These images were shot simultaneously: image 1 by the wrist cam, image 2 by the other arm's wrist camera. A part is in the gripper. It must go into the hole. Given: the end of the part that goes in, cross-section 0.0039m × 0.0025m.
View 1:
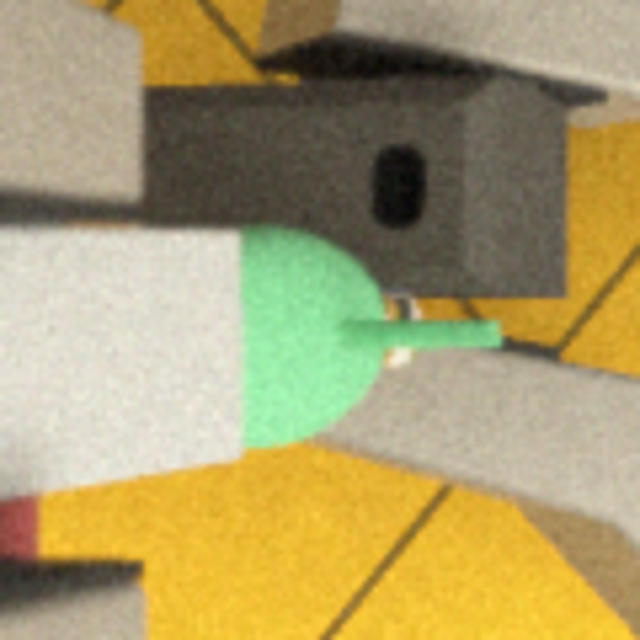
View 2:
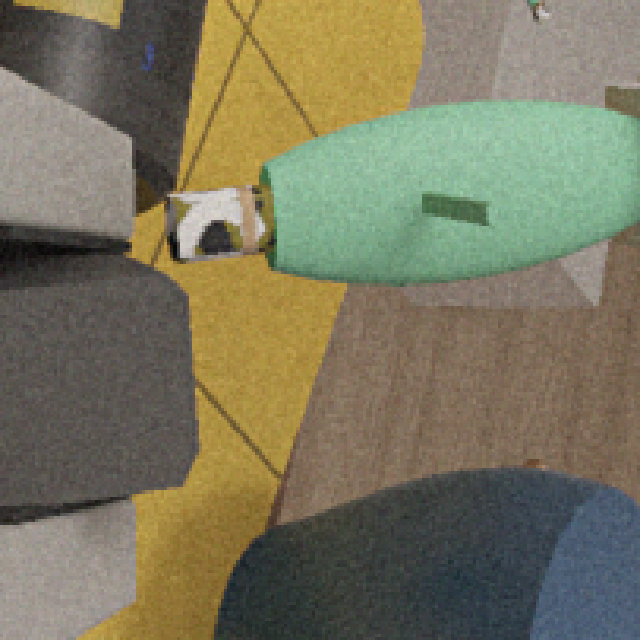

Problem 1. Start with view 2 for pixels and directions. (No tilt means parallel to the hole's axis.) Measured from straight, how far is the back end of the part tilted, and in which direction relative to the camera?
2°, away from the camera

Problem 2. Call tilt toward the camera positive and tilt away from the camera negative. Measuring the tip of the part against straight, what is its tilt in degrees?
+2°

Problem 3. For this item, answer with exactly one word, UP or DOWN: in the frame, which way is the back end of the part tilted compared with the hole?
UP

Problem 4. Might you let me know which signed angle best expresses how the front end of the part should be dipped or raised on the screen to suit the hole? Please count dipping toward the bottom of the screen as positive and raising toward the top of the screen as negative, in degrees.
-2°

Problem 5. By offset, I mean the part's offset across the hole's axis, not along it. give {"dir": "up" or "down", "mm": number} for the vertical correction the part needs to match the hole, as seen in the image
{"dir": "down", "mm": 7}

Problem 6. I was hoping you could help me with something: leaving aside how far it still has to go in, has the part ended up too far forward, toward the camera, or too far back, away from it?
forward

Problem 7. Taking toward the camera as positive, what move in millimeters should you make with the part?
-1 mm
